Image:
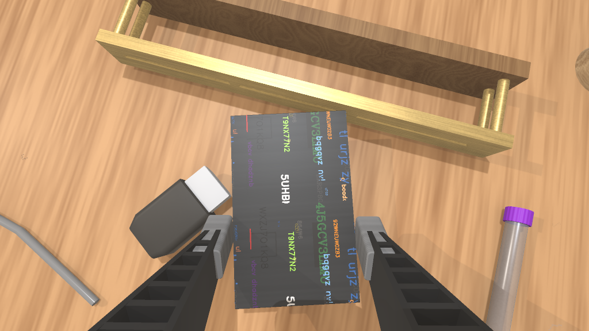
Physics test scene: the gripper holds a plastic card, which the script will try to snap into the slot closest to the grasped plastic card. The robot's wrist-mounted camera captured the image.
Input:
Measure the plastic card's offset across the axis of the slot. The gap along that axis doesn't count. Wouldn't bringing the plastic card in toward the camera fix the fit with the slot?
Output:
No
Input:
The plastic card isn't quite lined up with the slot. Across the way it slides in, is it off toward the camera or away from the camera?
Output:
toward
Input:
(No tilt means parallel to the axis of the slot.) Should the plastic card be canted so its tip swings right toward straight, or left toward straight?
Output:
Right
